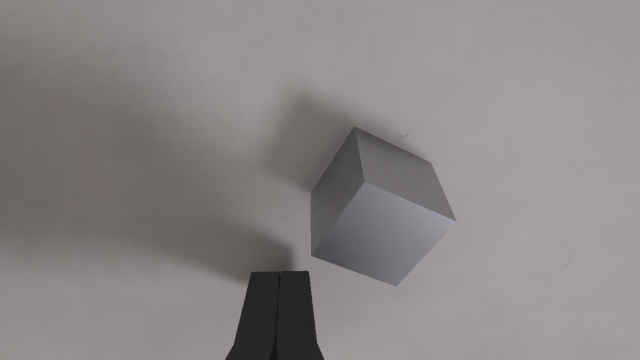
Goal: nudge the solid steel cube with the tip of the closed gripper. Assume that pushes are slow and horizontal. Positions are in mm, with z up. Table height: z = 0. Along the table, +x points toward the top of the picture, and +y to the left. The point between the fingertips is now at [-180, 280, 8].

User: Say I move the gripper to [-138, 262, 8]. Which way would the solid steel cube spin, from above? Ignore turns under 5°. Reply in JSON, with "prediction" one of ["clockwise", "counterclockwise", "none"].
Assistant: {"prediction": "clockwise"}

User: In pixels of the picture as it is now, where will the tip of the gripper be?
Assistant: [342, 180]

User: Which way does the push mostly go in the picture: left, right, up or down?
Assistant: up
